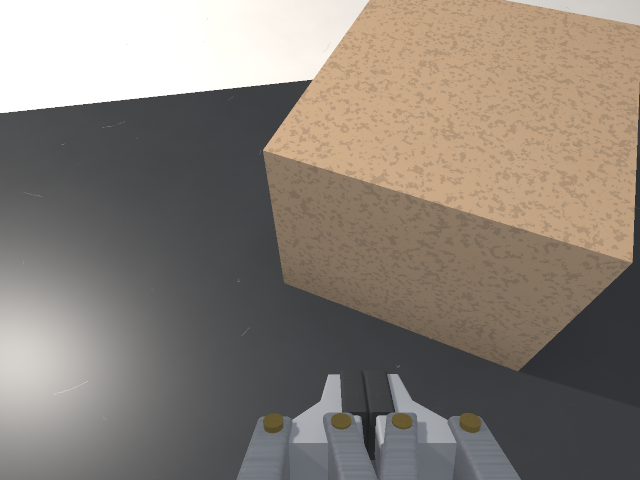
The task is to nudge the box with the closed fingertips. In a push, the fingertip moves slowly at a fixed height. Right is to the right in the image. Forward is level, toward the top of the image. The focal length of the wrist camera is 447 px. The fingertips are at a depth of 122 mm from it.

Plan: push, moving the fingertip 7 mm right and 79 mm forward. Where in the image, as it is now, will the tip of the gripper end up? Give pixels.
(370, 177)

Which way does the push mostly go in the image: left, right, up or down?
up

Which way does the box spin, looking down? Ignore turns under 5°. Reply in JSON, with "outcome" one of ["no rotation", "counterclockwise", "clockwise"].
{"outcome": "clockwise"}

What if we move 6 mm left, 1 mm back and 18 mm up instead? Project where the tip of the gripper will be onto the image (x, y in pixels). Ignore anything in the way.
(343, 376)

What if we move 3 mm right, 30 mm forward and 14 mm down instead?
(363, 315)

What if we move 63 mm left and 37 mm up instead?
(68, 342)

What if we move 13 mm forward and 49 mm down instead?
(352, 394)

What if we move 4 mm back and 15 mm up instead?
(367, 391)

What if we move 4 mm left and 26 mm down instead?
(344, 417)

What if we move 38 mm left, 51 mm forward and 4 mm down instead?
(243, 246)

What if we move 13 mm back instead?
(365, 444)
